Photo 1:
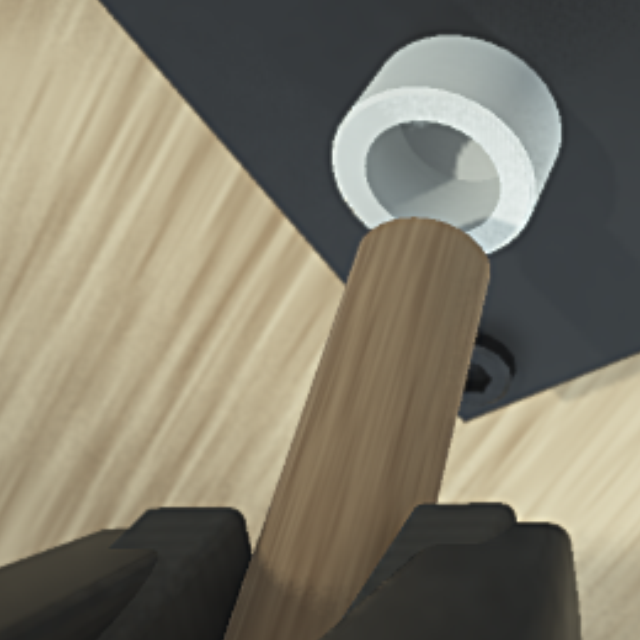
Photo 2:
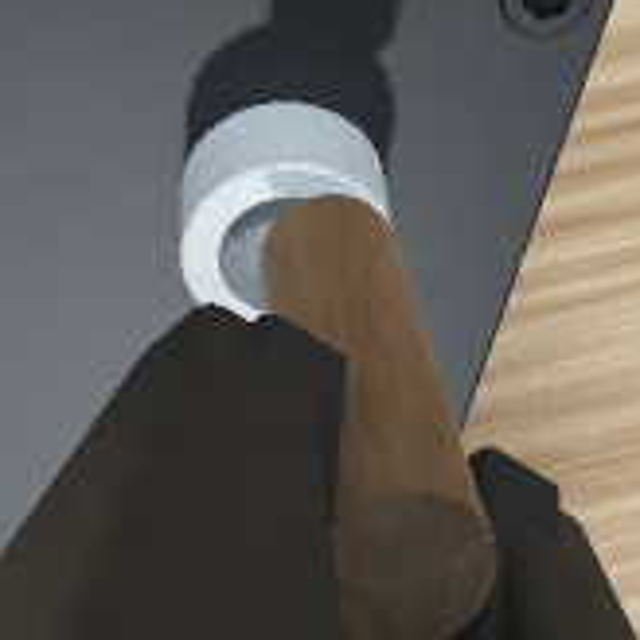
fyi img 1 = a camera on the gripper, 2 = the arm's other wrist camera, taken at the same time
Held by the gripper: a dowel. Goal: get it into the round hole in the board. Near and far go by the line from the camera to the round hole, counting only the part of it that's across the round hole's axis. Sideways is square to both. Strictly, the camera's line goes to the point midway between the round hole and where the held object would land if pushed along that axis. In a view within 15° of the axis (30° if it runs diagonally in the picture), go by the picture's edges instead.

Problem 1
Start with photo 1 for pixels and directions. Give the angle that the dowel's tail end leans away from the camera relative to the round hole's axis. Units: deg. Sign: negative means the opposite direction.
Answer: 5
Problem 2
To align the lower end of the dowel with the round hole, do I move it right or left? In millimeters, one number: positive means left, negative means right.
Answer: 2
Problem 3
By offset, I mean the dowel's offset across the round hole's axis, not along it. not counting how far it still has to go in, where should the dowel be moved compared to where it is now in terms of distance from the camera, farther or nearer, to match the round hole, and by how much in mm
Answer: nearer, 3 mm
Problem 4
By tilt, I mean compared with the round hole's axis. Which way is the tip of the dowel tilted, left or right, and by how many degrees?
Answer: Left, 8 degrees
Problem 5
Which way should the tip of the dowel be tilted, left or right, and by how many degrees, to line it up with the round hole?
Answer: Right, 8 degrees
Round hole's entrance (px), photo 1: [433, 179]
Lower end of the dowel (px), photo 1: [424, 265]
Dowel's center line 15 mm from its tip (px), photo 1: [377, 430]
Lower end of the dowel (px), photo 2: [329, 257]
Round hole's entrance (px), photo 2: [288, 256]
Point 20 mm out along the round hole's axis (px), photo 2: [303, 438]
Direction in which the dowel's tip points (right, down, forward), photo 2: [-0.20, -0.31, 0.93]
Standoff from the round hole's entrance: 5 mm
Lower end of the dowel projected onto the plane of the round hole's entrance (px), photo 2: [325, 216]
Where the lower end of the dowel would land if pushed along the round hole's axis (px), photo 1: [445, 225]
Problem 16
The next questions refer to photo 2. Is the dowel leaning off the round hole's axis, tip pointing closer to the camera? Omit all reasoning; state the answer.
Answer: No
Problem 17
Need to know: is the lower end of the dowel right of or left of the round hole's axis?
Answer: Right
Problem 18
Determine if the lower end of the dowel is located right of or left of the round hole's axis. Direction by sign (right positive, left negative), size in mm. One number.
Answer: 3
